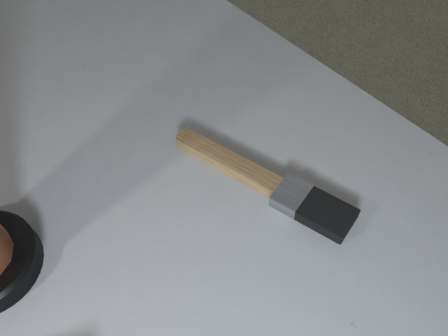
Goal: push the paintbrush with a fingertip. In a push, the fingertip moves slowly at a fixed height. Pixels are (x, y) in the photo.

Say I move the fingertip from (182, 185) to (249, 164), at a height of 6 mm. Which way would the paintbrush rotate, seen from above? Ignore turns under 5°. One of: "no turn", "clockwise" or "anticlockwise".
clockwise
